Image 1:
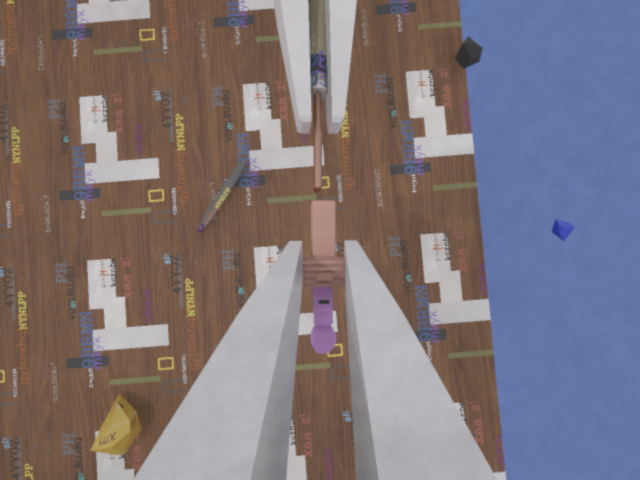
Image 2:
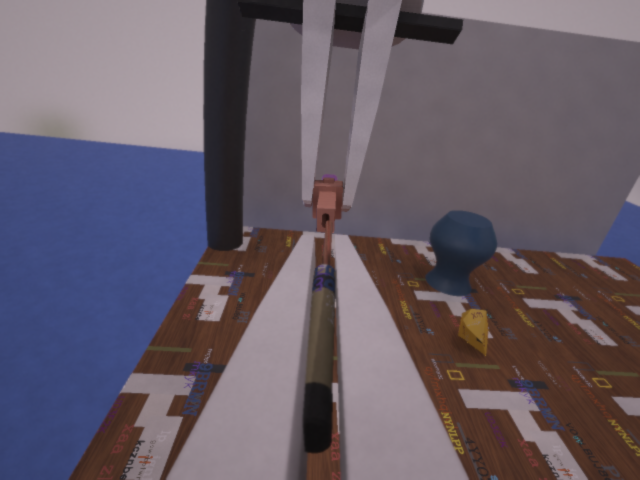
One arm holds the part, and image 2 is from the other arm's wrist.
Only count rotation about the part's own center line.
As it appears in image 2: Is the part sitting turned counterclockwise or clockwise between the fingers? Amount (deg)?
Counterclockwise, 5 degrees
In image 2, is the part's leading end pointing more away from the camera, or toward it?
Toward
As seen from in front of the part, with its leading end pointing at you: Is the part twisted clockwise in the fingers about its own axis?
No
